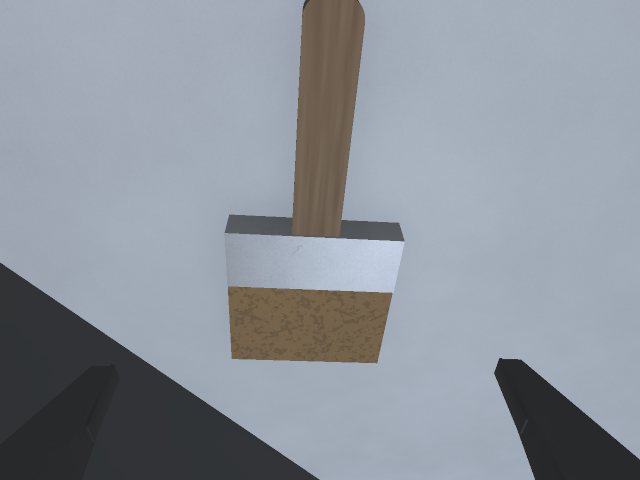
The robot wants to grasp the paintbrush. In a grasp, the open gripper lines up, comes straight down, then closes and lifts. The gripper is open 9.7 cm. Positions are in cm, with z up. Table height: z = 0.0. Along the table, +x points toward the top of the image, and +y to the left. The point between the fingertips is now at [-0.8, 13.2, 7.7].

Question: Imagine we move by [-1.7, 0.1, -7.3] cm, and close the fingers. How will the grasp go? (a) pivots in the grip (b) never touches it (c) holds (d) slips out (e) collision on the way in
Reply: c

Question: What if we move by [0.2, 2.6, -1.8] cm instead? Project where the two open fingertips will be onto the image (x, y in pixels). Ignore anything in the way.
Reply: [44, 316] and [386, 312]

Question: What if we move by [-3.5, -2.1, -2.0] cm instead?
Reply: [228, 390] and [515, 385]

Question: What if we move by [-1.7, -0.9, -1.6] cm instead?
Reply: [178, 366] and [494, 361]
